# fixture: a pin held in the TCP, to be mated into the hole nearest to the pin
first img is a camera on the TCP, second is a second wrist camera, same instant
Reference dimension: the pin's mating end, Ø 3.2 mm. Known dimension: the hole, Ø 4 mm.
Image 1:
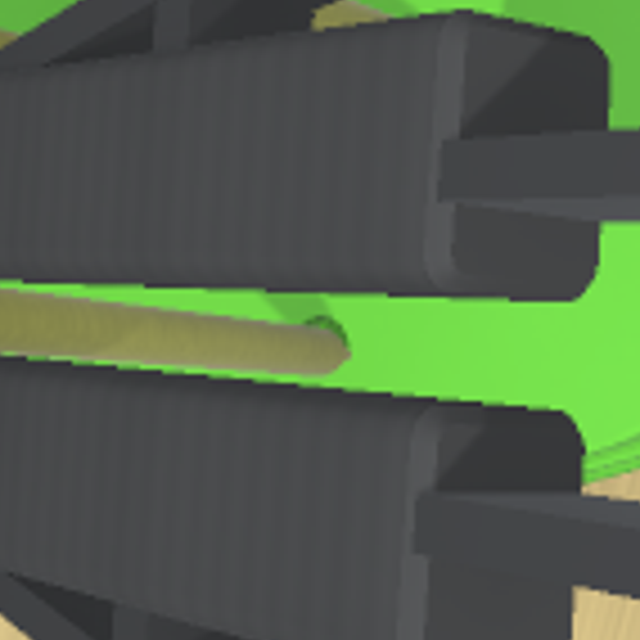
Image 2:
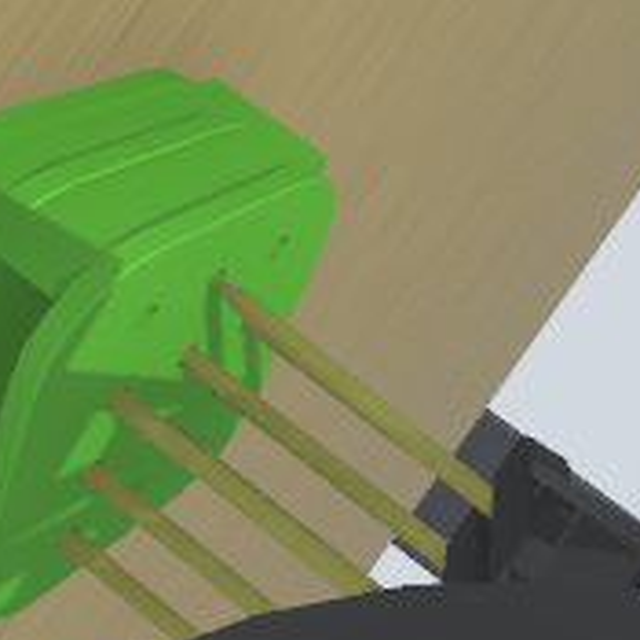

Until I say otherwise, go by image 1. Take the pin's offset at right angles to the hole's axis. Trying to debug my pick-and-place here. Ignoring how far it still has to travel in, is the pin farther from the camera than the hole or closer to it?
Closer
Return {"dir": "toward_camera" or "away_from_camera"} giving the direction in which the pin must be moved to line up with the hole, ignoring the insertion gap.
{"dir": "away_from_camera"}
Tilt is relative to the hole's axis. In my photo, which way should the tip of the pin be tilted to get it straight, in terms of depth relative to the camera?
Toward the camera
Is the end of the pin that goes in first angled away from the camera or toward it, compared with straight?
away
